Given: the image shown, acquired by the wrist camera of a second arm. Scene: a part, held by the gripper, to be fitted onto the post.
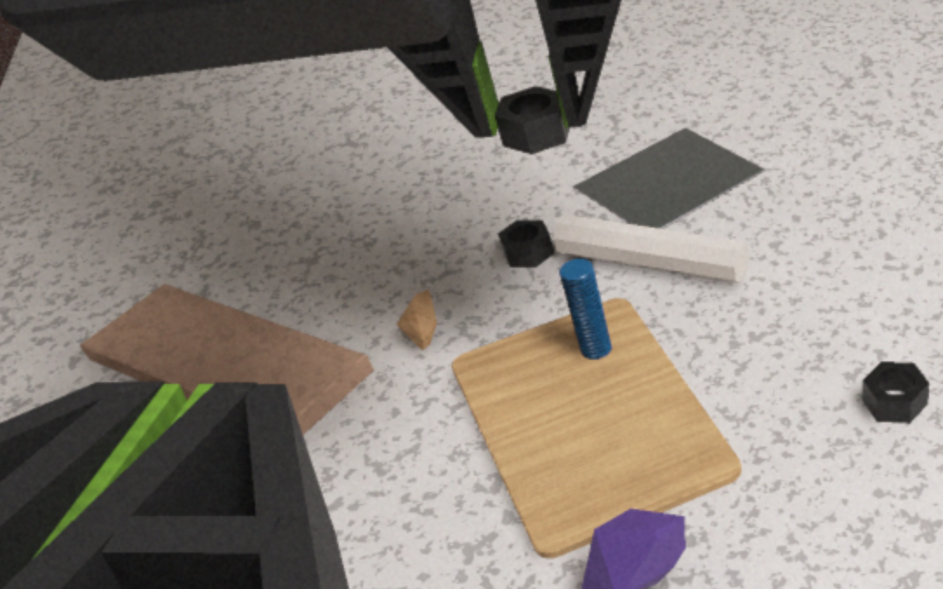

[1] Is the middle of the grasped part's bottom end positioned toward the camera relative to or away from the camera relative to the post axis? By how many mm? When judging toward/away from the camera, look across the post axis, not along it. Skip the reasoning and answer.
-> 3 mm toward

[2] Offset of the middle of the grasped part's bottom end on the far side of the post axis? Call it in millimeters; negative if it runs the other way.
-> -3

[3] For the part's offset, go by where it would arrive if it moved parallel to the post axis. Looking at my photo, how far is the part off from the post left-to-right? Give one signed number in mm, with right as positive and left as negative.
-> -1 mm

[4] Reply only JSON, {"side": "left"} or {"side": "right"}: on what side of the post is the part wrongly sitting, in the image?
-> {"side": "left"}

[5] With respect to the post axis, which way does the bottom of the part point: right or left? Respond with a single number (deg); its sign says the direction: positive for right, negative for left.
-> 0.0
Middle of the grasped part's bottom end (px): (537, 135)
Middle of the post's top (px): (576, 268)
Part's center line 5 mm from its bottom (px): (533, 117)
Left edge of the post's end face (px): (559, 272)
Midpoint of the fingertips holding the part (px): (532, 119)
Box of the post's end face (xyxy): [559, 258, 592, 278]
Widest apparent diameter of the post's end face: 34 px
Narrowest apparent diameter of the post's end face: 20 px
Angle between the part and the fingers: 0.0°
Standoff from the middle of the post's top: 43 mm
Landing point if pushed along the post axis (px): (573, 274)
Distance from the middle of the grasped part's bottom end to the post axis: 3 mm
